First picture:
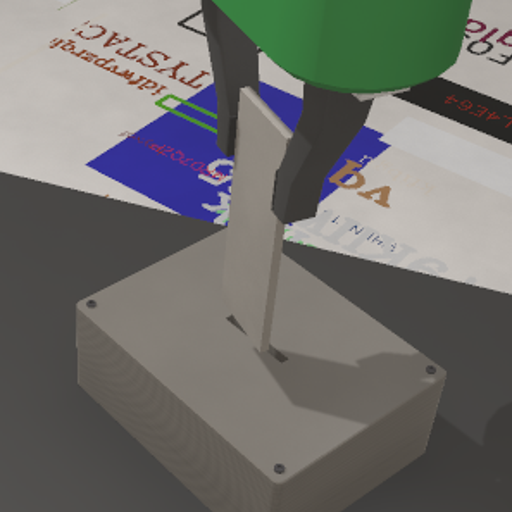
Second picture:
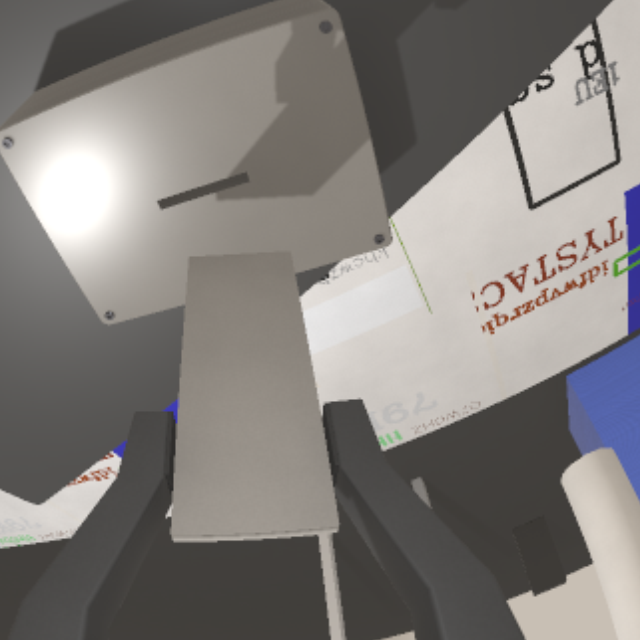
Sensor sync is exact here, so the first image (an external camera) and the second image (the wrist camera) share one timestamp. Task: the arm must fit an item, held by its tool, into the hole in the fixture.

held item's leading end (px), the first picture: (244, 324)
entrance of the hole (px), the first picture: (256, 338)
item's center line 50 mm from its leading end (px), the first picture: (255, 222)
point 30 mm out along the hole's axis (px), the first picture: (263, 283)
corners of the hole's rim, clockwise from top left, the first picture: (225, 318), (232, 314), (288, 359), (281, 363)
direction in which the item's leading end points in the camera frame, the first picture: [-0.02, 0.75, 0.66]
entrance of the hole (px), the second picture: (202, 191)
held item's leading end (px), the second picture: (240, 258)
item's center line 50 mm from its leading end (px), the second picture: (246, 369)
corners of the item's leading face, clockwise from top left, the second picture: (188, 256), (290, 250), (290, 259), (190, 265)
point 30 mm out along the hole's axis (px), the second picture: (200, 237)
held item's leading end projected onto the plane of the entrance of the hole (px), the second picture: (237, 222)
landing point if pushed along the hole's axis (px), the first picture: (239, 365)

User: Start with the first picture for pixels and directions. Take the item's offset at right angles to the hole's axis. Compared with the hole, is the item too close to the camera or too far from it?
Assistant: Too close

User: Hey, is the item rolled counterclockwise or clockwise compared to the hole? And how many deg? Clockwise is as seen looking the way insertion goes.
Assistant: clockwise, 16°
